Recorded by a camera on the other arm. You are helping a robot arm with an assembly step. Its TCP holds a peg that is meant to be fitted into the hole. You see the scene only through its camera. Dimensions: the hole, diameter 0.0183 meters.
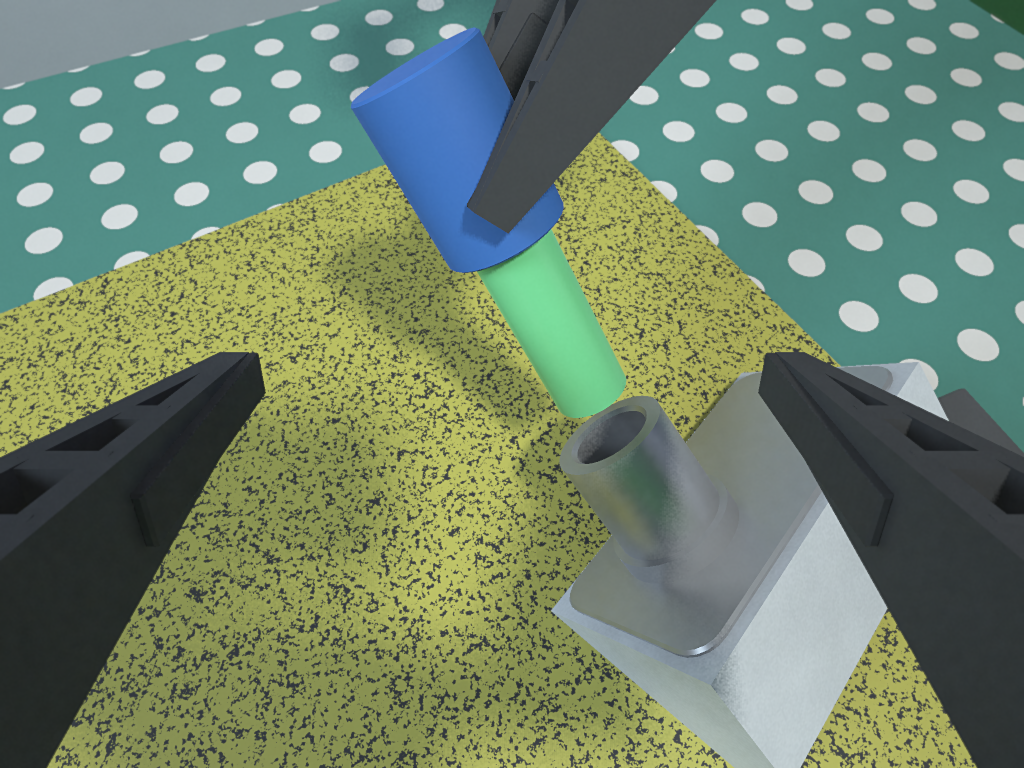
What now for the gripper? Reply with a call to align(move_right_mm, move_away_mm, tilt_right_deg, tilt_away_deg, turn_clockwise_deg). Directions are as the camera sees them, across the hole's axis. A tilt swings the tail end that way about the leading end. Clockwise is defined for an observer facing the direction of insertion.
align(-2.5, -4.3, -5, 13, 0)
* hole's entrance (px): (608, 433)
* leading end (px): (591, 391)
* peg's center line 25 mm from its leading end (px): (544, 307)
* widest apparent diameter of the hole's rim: 79 px
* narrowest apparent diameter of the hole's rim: 34 px
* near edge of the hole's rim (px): (618, 448)
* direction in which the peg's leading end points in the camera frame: [0.46, 0.73, 0.51]
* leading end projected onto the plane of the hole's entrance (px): (612, 421)
